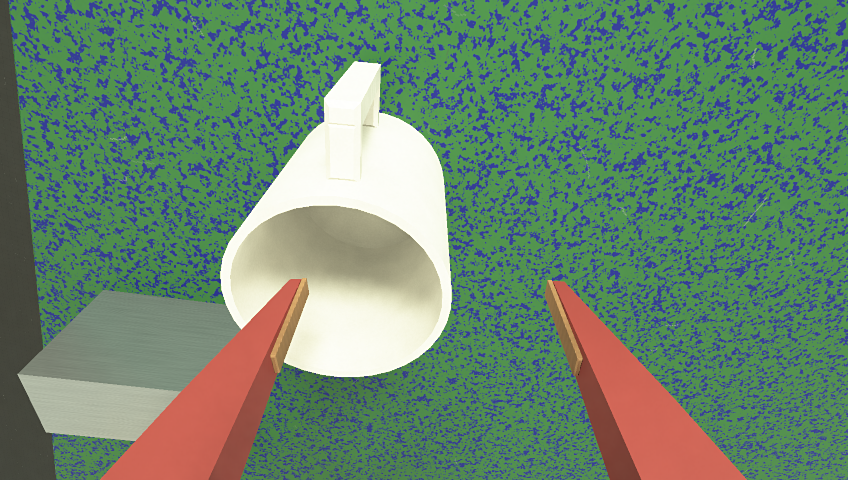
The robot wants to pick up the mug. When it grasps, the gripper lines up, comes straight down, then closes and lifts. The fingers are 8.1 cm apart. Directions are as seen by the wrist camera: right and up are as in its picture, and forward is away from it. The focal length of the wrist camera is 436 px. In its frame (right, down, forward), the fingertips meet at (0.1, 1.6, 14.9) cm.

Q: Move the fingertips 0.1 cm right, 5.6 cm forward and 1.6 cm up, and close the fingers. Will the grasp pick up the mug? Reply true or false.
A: true
